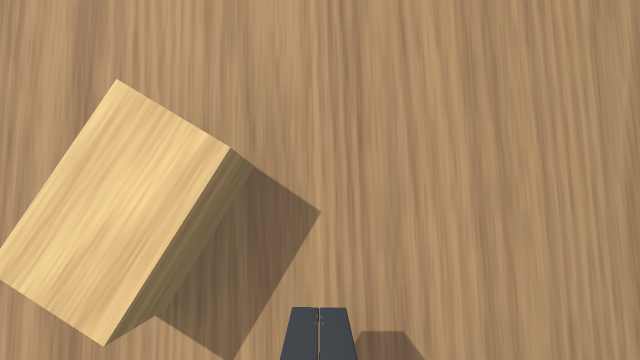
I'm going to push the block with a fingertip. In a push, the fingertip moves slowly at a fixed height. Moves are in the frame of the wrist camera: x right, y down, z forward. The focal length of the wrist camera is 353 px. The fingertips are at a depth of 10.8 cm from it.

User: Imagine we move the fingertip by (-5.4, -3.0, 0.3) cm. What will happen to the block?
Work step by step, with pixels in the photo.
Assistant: The push goes from (319, 324) to (147, 223).
In the photo, it goes mostly left.
The center of mass is at (143, 209). Projected to the push's height, it's at (125, 208).
The push's line passes through the center of mass.
Pushing left, through the center of mass, slides it with almost no turn.
Answer: It slides along with almost no turn.
